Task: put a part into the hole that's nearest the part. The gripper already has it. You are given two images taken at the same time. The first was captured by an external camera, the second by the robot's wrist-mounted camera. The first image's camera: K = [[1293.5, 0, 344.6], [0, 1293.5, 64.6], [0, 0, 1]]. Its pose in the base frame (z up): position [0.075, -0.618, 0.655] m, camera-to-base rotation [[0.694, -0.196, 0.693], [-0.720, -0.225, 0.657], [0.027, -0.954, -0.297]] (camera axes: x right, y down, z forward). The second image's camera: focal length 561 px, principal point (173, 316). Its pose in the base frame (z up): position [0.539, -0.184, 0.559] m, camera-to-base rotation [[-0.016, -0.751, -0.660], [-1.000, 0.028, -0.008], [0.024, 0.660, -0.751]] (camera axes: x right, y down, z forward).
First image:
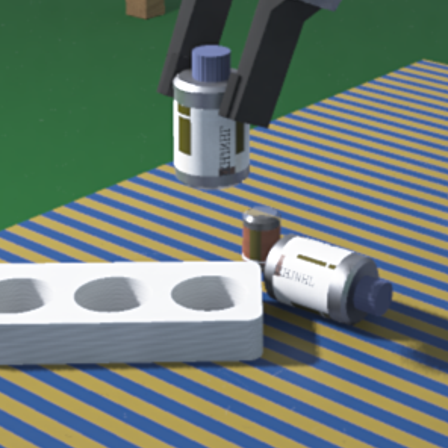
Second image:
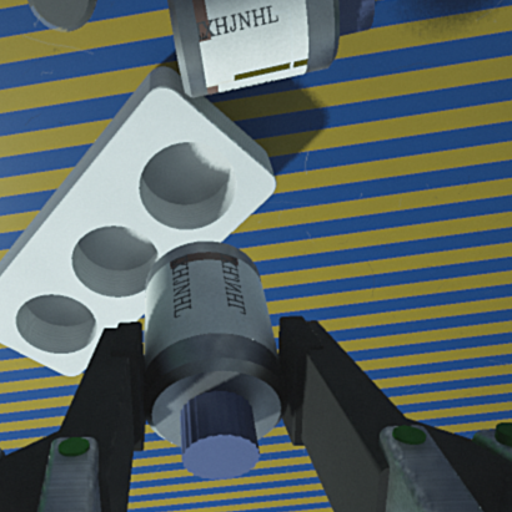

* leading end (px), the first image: (212, 176)
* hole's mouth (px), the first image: (209, 292)
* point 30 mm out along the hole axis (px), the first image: (209, 235)
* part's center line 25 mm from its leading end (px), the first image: (212, 126)
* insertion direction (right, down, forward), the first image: [-0.03, 0.95, 0.30]
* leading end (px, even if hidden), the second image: (202, 284)
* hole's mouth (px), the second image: (187, 188)
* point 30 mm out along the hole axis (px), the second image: (191, 231)
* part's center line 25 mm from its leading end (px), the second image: (208, 343)
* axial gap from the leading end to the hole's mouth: 60 mm
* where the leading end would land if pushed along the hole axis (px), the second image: (192, 187)
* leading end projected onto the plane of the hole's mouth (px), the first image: (212, 293)

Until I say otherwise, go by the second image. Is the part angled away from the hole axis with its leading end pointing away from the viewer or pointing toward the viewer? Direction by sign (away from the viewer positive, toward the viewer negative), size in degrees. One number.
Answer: -1

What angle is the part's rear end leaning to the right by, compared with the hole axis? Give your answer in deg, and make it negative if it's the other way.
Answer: 0

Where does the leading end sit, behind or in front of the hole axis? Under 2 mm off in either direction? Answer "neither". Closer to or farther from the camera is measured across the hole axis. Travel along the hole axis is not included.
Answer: neither

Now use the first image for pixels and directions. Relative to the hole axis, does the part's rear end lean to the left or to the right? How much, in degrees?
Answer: 0°

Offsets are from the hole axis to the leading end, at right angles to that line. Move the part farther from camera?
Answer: Yes

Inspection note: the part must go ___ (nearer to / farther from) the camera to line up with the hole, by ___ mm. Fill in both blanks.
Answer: Farther from, 1 mm
